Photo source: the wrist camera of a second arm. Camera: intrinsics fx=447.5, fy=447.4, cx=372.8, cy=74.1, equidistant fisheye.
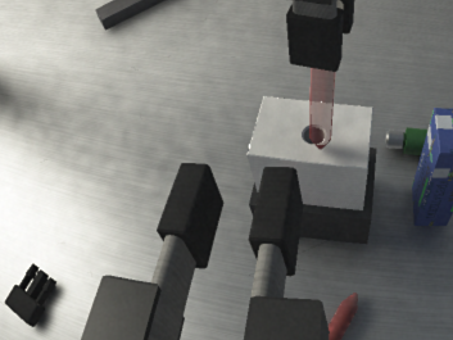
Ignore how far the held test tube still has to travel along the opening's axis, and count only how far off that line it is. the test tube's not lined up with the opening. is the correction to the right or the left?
to the left

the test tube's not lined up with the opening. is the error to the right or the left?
to the right

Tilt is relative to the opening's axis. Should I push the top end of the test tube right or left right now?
Left

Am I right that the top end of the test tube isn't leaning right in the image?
No

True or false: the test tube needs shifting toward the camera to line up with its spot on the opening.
False
